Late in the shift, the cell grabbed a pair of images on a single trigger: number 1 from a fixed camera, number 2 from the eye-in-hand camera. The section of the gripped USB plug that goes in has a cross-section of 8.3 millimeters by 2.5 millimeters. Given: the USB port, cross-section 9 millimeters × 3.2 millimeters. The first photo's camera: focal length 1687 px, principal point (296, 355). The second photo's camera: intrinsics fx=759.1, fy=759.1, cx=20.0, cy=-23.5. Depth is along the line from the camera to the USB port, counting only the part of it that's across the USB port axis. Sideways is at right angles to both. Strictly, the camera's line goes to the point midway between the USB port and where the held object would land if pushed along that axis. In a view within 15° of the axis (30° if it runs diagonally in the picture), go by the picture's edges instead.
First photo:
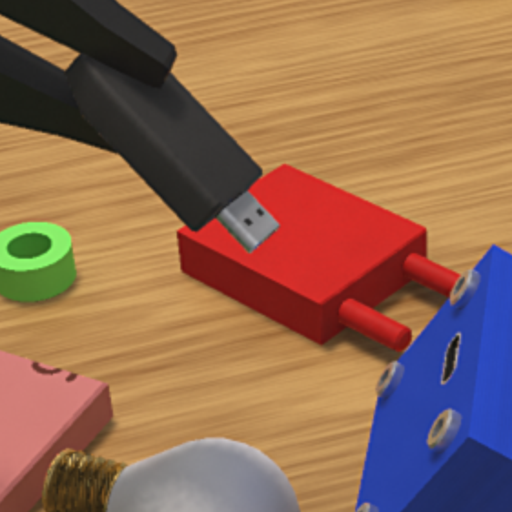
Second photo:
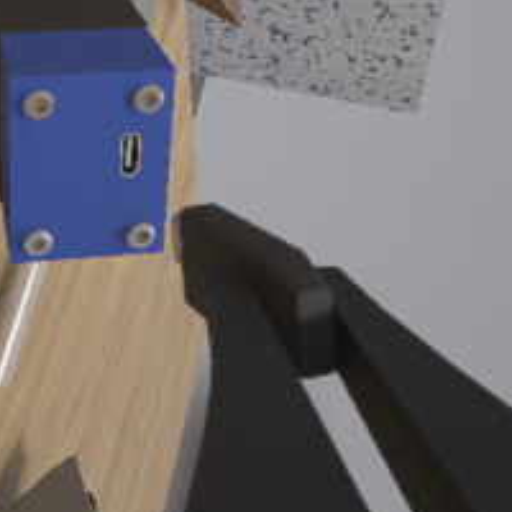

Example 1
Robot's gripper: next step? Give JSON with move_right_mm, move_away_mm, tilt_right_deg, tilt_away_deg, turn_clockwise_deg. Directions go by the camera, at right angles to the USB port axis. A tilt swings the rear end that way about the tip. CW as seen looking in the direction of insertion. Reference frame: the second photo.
{"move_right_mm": -1.4, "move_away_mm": 3.0, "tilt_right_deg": -15, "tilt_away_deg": 14, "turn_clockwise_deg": 0}
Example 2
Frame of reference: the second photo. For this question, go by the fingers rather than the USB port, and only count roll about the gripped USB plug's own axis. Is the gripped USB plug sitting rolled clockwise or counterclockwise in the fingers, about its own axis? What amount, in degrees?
counterclockwise, 4°
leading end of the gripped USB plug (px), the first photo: (265, 240)
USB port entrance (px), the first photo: (451, 358)
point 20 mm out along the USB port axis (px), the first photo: (327, 290)
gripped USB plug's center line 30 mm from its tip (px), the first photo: (114, 80)
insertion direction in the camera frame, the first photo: [0.86, 0.46, 0.20]
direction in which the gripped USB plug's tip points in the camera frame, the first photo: [0.69, 0.73, 0.02]
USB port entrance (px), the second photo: (130, 154)
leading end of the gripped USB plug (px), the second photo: (179, 238)
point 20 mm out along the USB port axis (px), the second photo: (158, 215)
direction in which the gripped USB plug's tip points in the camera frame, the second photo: [-0.25, 0.02, 0.97]
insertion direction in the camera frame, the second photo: [-0.11, -0.31, 0.94]
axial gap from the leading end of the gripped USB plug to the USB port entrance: 30.4 mm
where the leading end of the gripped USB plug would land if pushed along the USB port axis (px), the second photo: (131, 139)
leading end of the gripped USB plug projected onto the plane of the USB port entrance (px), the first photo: (453, 343)
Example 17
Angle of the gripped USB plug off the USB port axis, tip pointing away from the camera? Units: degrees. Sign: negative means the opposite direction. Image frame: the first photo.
-11
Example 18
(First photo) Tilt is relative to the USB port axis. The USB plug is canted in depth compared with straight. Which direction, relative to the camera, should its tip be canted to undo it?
Away from the camera
